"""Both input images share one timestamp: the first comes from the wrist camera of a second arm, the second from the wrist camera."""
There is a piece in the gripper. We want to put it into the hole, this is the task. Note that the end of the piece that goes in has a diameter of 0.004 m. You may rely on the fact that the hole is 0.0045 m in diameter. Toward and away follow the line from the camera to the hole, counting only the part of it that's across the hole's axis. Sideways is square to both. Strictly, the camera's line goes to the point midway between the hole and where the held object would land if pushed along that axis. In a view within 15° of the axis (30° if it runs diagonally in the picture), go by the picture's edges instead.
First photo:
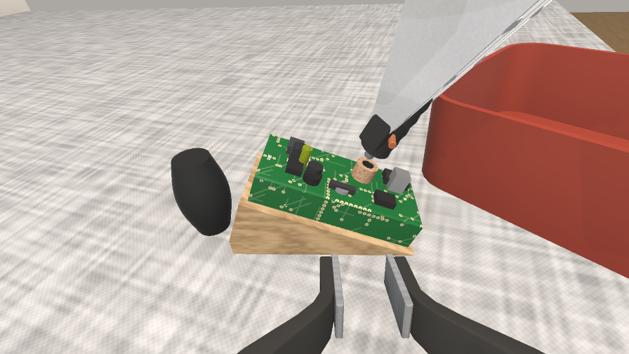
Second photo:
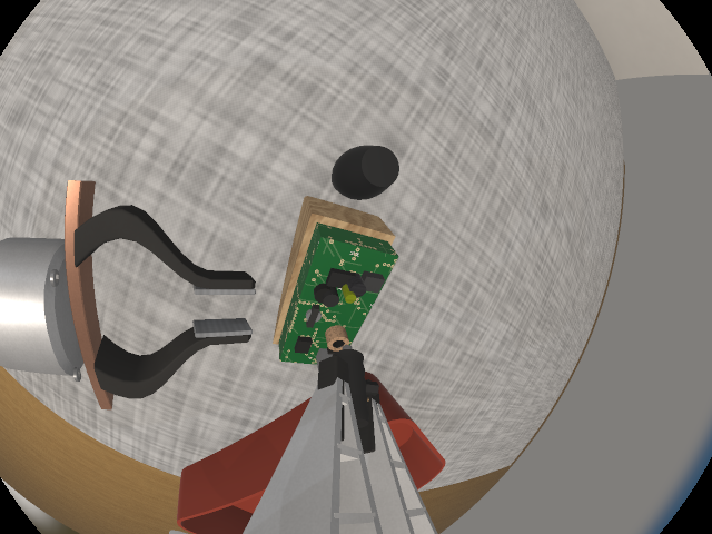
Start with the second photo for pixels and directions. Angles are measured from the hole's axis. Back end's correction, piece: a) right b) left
a
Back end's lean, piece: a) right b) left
b
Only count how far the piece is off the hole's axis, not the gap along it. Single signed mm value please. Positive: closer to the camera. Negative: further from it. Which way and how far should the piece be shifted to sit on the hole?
1.2
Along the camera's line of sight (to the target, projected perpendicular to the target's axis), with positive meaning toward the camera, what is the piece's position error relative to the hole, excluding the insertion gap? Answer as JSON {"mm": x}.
{"mm": -1.2}
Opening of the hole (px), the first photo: [368, 164]
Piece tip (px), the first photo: [368, 155]
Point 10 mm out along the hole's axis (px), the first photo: [379, 143]
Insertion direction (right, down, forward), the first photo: [-0.31, 0.74, 0.59]
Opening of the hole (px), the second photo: [338, 344]
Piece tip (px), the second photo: [347, 347]
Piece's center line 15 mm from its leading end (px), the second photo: [348, 380]
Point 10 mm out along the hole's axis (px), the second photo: [343, 364]
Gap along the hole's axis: 0.19 cm
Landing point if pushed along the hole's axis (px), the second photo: [346, 344]
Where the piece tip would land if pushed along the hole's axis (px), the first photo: [366, 159]
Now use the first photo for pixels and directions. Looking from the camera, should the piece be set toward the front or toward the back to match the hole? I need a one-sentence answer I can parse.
It should be set toward the front.
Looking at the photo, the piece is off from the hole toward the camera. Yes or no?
No
